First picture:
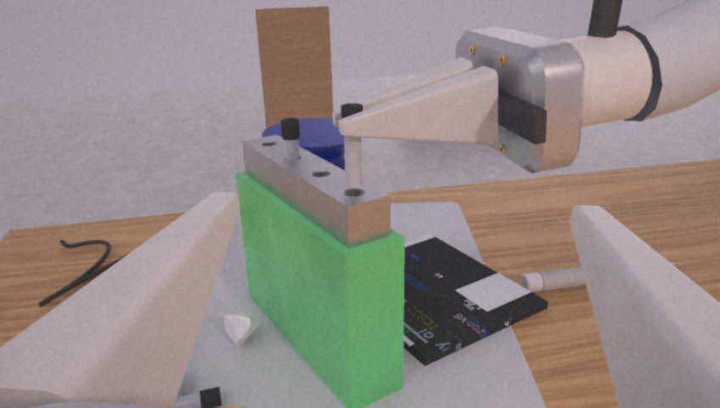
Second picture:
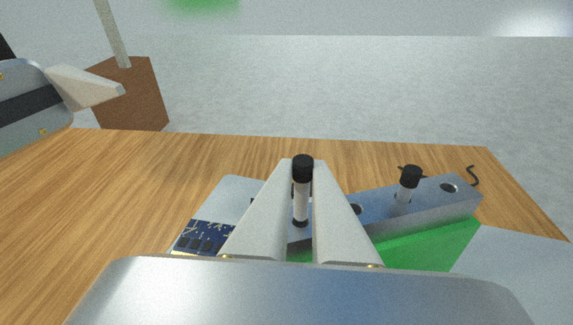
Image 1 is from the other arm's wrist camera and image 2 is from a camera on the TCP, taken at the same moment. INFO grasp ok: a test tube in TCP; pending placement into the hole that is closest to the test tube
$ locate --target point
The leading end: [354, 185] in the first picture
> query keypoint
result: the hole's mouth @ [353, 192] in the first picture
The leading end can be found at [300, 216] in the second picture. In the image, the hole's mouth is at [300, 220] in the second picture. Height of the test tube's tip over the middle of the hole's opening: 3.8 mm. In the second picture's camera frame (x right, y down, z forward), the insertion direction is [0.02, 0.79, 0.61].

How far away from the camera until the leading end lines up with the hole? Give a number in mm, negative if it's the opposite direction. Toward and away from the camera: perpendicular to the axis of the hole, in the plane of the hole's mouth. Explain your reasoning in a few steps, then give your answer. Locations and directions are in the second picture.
The second picture: leading end at [300, 216], hole at [300, 220]
The first picture: leading end at [354, 185], hole at [353, 192]
Let g be the gap along the axis, d the offset away from the second picture's camera, and s the offset to the right in the second picture
s ≈ 0.0 mm
In the second picture it looks 2.3 mm out along the axis: 0.64 g + 0.77 d = 2.3
In the first picture it looks 3.5 mm out along the axis: 0.93 g - 0.08 d + 0.37 s = 3.5
Solving: g = 3.8 mm, d = -0.1 mm
Answer: 0.1
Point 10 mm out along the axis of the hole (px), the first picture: [353, 174]
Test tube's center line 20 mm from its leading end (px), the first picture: [353, 147]
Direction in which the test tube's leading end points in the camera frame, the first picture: [0.02, 0.92, 0.39]
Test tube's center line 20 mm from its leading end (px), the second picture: [301, 191]
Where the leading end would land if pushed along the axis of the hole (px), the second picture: [300, 220]
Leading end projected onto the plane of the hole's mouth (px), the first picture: [354, 192]
